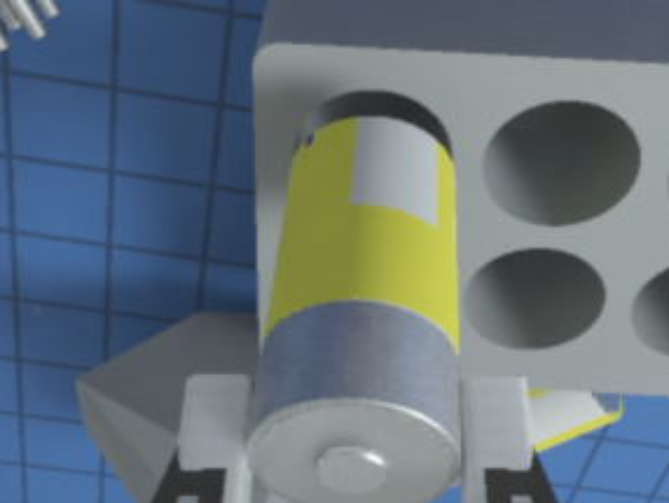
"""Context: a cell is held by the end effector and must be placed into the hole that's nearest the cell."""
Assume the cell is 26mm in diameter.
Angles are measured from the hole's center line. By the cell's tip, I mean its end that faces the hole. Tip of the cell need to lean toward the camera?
No

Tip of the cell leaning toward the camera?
Yes

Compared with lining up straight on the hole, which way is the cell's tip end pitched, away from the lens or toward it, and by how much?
Toward the lens, 5°

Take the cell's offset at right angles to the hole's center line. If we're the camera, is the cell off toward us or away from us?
toward us

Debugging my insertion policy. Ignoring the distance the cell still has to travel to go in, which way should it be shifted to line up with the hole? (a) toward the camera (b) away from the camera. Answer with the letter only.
b

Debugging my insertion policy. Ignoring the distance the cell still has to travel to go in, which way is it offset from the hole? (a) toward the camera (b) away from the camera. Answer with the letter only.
a
